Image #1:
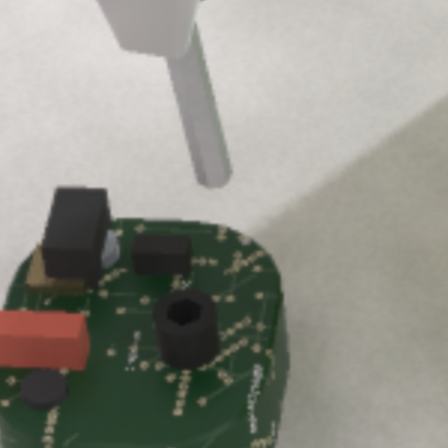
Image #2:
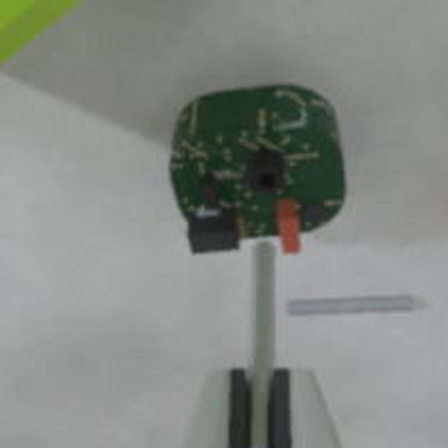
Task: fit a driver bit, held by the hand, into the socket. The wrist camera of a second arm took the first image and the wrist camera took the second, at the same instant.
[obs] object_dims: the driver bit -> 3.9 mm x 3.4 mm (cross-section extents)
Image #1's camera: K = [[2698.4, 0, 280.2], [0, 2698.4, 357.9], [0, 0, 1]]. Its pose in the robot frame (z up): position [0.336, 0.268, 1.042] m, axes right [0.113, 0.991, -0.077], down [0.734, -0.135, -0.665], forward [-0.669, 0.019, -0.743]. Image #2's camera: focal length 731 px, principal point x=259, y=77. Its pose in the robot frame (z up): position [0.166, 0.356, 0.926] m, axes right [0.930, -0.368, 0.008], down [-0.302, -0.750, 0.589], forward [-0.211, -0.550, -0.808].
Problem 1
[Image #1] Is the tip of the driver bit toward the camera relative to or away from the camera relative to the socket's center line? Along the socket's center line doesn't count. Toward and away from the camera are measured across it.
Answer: toward
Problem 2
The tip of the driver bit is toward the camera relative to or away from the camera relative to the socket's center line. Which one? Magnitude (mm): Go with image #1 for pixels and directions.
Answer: 1.1 mm toward
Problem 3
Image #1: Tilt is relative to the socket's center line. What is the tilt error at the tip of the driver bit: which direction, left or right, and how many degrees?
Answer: Right, 5°
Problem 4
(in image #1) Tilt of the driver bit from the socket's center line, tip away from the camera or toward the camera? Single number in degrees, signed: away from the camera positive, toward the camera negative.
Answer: -4
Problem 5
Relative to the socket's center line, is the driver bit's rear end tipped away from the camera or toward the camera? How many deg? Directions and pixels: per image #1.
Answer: 4 degrees away
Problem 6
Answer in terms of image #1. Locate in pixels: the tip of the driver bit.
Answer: x=215, y=179
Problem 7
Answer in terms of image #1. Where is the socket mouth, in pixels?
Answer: x=184, y=311
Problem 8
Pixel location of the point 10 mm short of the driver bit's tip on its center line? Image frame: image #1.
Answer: x=197, y=105
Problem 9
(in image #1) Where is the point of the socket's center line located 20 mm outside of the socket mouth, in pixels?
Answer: x=164, y=182
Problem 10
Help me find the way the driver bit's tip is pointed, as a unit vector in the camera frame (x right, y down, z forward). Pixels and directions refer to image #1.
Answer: [0.17, 0.70, 0.69]
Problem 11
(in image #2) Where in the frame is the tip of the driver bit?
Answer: x=263, y=245
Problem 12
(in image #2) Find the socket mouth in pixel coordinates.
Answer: x=267, y=180
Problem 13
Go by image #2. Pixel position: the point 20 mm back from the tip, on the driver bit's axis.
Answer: x=261, y=363
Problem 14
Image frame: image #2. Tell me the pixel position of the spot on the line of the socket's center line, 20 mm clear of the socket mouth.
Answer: x=269, y=264
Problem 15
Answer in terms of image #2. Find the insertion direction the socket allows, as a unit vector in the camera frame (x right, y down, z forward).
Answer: [-0.01, -0.59, 0.81]
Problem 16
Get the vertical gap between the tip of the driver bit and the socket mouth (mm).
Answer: 20.6
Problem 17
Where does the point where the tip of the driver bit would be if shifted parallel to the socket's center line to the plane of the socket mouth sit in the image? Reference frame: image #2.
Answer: x=262, y=160
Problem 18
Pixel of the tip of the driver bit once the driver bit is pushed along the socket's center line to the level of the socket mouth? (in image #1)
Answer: x=233, y=312
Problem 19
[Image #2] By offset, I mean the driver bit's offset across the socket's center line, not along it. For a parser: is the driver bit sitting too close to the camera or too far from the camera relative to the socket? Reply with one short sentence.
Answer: It is too close to the camera.
